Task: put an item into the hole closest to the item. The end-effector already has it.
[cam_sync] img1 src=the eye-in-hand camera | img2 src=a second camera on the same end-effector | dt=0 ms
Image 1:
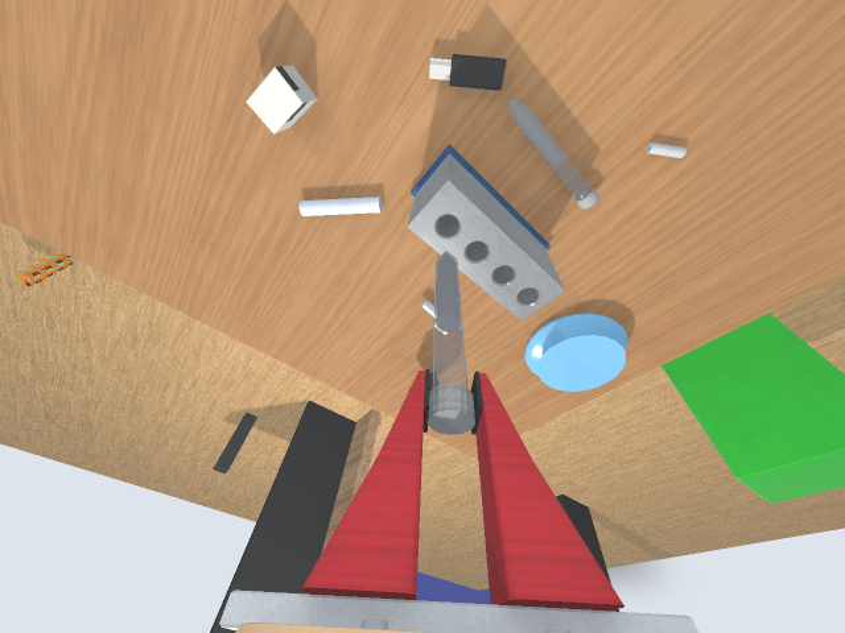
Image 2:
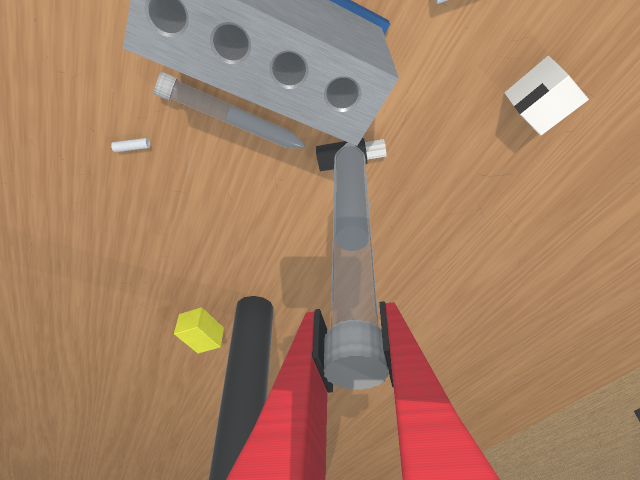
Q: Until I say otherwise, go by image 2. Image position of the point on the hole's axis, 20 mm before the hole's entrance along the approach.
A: (344, 113)

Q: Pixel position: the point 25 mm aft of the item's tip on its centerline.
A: (350, 177)

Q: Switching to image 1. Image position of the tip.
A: (446, 253)

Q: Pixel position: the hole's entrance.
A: (447, 227)

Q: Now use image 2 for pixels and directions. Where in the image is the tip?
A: (349, 145)

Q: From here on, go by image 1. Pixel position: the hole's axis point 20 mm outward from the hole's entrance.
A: (447, 239)

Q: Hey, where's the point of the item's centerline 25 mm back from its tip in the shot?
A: (446, 277)

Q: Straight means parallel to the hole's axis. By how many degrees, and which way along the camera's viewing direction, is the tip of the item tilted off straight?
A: 3° toward the camera

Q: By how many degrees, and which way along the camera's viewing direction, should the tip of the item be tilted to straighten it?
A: 3° away from the camera

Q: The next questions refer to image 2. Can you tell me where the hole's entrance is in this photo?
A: (342, 94)

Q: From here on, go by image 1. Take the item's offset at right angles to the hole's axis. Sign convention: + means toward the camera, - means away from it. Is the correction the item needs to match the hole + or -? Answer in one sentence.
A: The correction is -.

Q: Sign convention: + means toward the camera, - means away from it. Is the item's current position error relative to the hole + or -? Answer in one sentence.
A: The error is +.

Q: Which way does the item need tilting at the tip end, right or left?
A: Right

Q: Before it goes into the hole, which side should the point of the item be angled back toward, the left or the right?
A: It should be angled back toward the right.

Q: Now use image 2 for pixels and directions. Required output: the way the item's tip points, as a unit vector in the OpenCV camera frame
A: [0.04, -0.67, 0.75]

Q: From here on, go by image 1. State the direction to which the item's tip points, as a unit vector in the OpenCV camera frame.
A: [0.04, -0.67, 0.75]

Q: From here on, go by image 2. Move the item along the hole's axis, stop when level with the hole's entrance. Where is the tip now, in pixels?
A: (344, 98)

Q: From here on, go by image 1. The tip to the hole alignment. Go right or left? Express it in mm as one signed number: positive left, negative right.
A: 0

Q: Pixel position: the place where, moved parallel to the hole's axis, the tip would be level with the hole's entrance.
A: (447, 223)
